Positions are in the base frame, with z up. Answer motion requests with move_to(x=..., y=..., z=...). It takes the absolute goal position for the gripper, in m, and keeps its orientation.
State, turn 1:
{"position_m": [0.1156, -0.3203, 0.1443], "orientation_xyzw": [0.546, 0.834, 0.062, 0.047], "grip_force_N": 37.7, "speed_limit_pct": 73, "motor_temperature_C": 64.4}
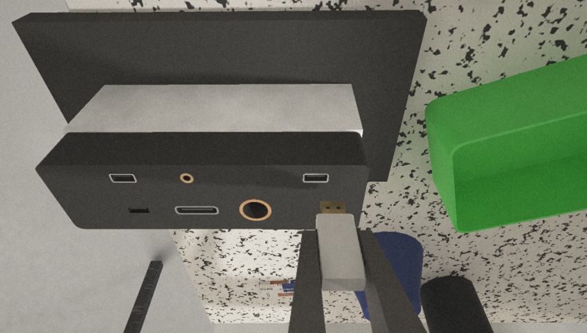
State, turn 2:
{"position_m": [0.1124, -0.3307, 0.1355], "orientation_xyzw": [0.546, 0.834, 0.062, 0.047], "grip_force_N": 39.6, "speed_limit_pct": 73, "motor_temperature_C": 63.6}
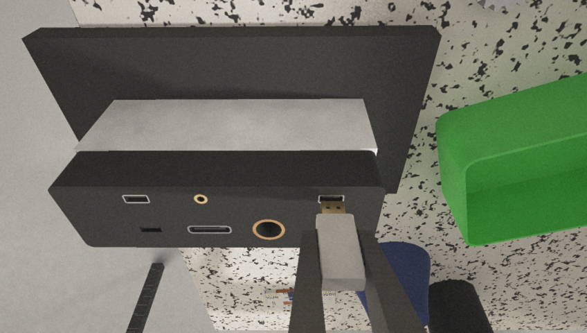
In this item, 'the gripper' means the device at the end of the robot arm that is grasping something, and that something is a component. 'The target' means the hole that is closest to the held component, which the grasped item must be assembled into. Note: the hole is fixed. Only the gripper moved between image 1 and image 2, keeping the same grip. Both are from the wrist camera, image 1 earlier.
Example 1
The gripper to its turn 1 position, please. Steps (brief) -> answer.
Now at [0.1124, -0.3307, 0.1355]
Move by [0.0032, 0.0104, 0.0088]
x: 0.1124 + 0.0032 = 0.1156
y: -0.3307 + 0.0104 = -0.3203
z: 0.1355 + 0.0088 = 0.1443
Answer: move_to(x=0.1156, y=-0.3203, z=0.1443)
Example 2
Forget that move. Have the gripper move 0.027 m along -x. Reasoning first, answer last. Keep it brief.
Now at [0.1124, -0.3307, 0.1355]
Move by [-0.0270, 0.0000, 0.0000]
x: 0.1124 - 0.0270 = 0.0854
y: -0.3307 + 0.0000 = -0.3307
z: 0.1355 + 0.0000 = 0.1355
Answer: move_to(x=0.0854, y=-0.3307, z=0.1355)
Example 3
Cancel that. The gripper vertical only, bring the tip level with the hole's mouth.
move_to(x=0.1124, y=-0.3307, z=0.1318)
